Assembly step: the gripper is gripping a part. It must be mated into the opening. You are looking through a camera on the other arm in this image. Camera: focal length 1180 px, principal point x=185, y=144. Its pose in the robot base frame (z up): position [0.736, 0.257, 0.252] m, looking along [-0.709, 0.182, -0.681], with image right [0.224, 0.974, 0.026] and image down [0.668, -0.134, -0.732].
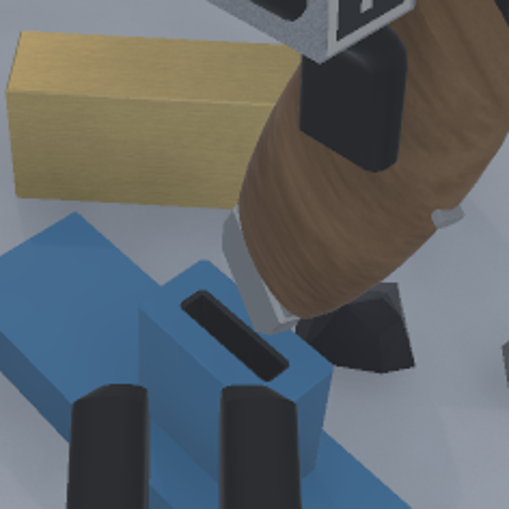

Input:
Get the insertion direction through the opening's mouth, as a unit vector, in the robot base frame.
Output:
[0.00, 0.00, -1.00]
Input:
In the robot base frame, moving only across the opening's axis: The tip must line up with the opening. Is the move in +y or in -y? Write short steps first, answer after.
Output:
Move right ≈ -1.8 mm, along [0.32, 0.95, 0.00]
Move away from the camera ≈ -1.8 mm, along [-0.95, 0.32, 0.00]
y: -1.8 × 0.95 + -1.8 × 0.32 = -2.3 mm
So: -y
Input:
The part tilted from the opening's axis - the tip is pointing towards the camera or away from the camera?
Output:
away
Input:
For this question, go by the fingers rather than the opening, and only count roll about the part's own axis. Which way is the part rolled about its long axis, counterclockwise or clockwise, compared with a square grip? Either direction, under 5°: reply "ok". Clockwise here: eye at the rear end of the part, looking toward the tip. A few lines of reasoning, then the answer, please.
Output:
Across its tip, its midline runs from x=229, y=245 to x=264, y=329
Square in the fingers, that would run from x=218, y=251 to x=275, y=323
So it's rolled about 18° clockwise
So: clockwise
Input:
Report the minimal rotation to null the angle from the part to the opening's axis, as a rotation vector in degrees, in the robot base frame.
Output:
[11, -19, 0]
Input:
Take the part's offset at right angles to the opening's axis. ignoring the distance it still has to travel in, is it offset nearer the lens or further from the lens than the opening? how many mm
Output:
further from the lens, 1.8 mm
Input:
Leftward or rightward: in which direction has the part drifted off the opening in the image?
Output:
Rightward
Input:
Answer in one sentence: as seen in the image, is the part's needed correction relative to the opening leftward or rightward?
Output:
Its needed correction is leftward.
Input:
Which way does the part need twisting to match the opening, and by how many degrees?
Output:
Counterclockwise, 18°
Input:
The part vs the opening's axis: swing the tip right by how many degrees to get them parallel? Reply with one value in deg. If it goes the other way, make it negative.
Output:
16
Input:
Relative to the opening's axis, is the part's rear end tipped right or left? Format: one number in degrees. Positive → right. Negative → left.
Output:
16
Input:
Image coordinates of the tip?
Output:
x=246, y=287
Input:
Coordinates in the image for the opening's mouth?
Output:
x=233, y=334
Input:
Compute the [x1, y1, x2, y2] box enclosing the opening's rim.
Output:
[182, 291, 286, 379]
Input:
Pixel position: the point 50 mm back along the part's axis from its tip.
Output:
x=343, y=169
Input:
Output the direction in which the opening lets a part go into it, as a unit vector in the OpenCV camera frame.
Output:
[-0.03, 0.73, 0.68]
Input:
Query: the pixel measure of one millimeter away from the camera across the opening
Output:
3.8
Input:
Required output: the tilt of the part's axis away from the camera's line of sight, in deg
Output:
30°
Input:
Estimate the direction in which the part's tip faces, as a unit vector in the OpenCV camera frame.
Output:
[-0.28, 0.49, 0.83]
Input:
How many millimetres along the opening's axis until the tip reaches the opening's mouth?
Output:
13.2 mm
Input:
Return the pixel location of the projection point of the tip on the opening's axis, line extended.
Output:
x=237, y=293
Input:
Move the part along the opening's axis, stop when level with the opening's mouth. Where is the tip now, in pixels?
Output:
x=242, y=327
